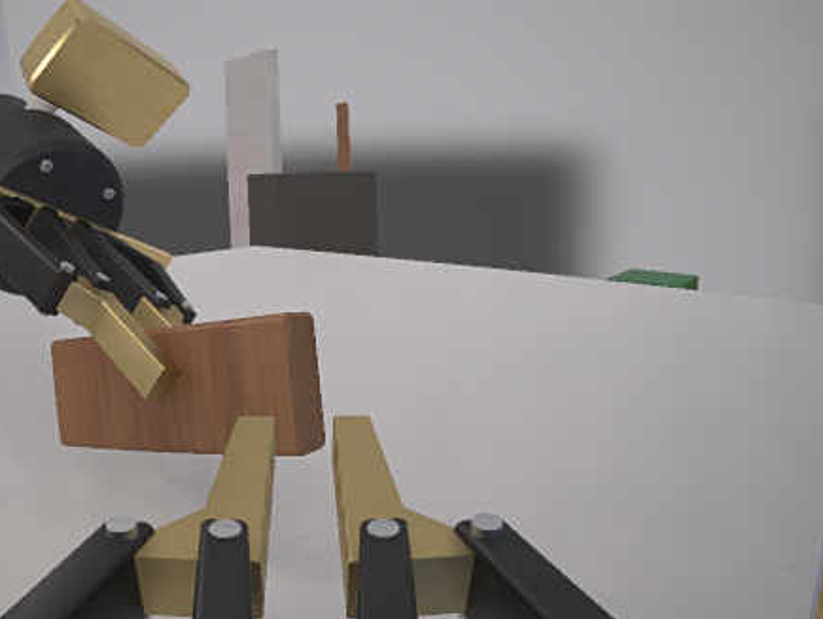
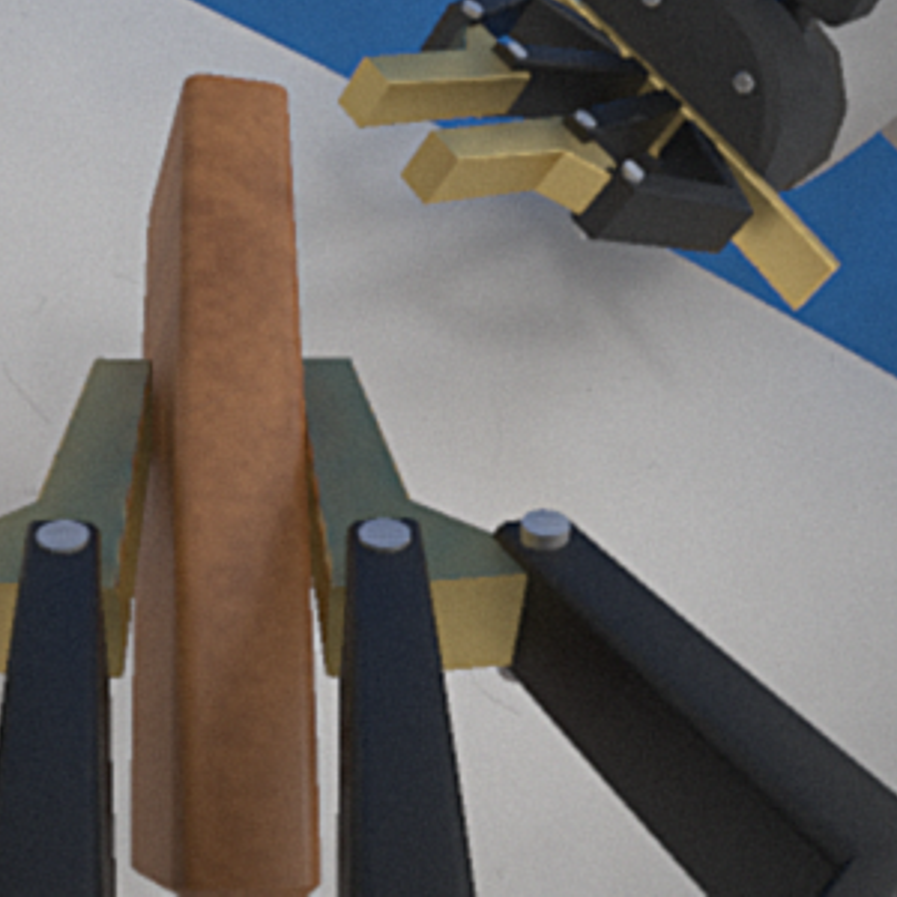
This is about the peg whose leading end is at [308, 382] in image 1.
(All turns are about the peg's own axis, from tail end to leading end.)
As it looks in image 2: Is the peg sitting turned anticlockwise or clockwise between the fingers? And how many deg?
clockwise, 12°

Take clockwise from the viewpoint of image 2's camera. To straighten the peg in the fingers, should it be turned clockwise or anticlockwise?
anticlockwise

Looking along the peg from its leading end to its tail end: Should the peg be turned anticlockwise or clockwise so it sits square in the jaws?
clockwise

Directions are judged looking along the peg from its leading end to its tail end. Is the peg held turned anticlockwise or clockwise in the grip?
anticlockwise
